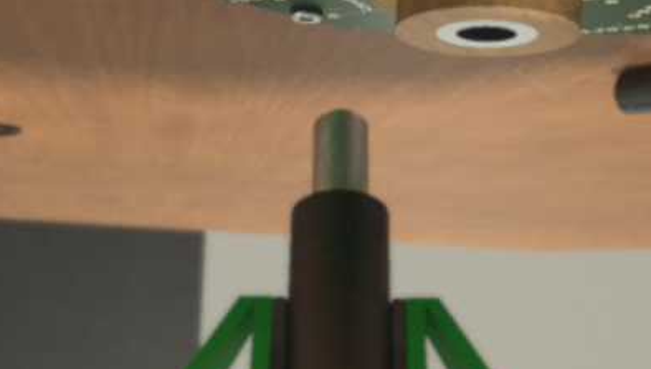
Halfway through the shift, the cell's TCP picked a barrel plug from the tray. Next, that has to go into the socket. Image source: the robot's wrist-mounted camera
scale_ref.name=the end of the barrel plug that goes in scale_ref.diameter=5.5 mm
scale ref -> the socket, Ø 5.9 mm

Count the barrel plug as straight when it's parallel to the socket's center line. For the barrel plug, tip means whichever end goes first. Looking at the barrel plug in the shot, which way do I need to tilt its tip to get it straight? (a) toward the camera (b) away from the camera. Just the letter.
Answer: a

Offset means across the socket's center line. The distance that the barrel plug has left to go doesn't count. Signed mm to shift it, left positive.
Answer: -13.7 mm

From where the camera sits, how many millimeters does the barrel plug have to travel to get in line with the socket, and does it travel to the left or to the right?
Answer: 13.7 mm, to the right

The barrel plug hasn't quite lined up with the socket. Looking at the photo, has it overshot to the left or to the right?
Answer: It has overshot to the left.

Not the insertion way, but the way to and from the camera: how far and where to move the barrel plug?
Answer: 1.1 mm closer to the camera

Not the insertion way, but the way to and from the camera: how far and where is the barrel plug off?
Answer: 1.1 mm too far from the camera

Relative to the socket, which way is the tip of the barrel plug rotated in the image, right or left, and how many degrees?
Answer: Left, 4 degrees

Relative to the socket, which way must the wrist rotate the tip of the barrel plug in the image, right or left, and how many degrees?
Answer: Right, 4 degrees

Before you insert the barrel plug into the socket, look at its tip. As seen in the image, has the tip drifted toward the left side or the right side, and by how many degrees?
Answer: The left side, 4 degrees
